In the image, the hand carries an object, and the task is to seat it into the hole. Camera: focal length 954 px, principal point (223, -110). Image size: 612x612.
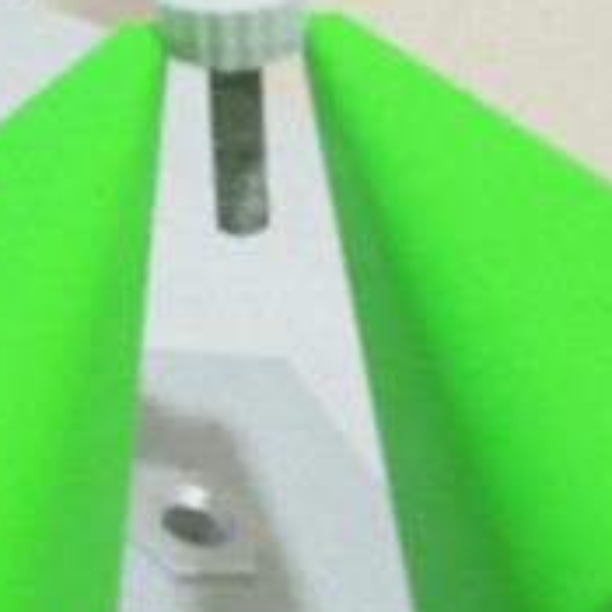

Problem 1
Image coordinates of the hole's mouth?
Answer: (194, 515)

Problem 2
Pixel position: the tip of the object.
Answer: (243, 224)

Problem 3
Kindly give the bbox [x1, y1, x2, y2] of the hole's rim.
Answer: [162, 493, 225, 539]

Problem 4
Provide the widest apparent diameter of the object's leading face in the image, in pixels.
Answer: 57

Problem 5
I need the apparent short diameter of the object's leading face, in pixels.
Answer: 30

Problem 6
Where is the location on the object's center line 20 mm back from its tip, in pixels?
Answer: (235, 84)

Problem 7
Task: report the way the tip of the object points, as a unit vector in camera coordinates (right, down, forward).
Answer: [0.05, 0.98, 0.19]

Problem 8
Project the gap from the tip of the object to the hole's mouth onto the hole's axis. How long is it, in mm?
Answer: 40 mm

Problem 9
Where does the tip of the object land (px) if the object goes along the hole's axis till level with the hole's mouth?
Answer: (165, 509)

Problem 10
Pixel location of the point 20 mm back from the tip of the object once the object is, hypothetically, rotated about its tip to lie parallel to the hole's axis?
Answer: (281, 81)

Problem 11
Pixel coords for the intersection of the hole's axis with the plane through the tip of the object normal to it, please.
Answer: (271, 230)

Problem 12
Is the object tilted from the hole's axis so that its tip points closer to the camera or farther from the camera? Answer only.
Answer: Farther

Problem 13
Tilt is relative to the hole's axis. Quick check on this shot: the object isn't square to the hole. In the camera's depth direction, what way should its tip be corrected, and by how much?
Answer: Toward the camera, 14.2°

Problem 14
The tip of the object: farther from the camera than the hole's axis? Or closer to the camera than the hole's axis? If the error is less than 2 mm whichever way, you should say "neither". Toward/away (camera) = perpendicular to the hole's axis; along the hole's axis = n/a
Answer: neither

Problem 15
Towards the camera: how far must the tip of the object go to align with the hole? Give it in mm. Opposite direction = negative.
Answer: -1

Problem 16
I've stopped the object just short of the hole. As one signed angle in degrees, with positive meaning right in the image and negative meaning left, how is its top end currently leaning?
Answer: -16.4°
